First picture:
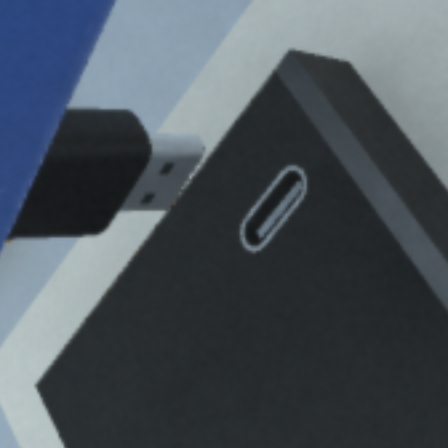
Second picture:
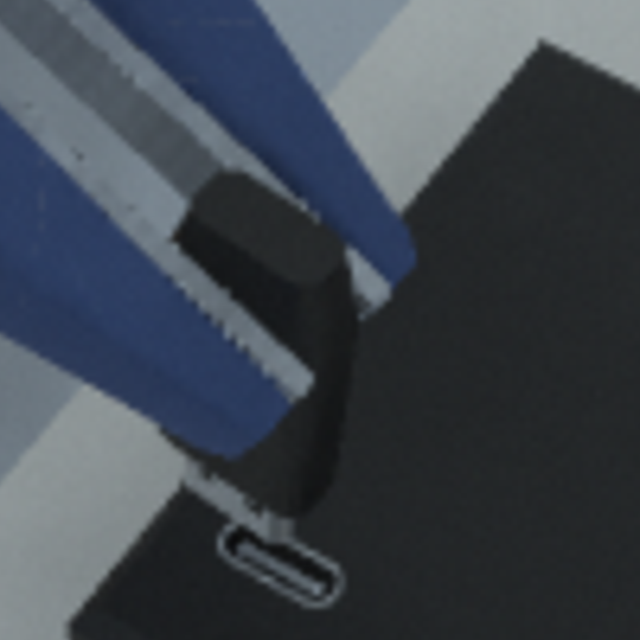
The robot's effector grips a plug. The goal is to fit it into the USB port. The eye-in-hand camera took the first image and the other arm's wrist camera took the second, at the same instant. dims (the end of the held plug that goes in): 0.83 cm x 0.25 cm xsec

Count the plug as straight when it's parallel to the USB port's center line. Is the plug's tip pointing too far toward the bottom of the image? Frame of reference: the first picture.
No
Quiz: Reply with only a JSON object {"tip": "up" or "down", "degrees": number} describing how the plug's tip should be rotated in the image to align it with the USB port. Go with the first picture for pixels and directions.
{"tip": "down", "degrees": 7}
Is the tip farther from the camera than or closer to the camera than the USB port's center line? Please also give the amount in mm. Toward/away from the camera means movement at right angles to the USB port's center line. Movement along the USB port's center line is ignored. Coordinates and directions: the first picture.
Farther, 1.3 mm
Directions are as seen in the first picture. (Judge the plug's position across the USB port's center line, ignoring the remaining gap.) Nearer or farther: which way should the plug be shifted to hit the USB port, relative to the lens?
Nearer
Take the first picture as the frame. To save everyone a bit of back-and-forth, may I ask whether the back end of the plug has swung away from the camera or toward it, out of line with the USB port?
Away
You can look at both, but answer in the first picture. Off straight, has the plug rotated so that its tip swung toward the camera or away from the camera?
Toward the camera
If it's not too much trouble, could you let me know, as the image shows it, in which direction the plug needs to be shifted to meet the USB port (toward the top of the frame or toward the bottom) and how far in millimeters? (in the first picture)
Toward the bottom of the frame, 2.1 mm
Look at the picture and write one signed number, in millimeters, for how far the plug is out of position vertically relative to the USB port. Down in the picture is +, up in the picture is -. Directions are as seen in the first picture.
-2.1 mm
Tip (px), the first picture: [181, 172]
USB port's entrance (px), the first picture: [273, 208]
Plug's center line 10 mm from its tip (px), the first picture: [85, 173]
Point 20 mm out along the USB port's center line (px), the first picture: [101, 187]
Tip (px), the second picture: [239, 502]
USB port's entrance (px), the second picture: [280, 562]
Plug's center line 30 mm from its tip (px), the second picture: [265, 256]
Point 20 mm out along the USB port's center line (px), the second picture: [260, 400]
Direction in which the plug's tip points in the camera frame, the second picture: [-0.13, 0.52, 0.84]
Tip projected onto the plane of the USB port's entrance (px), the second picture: [250, 582]
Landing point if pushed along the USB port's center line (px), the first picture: [266, 184]
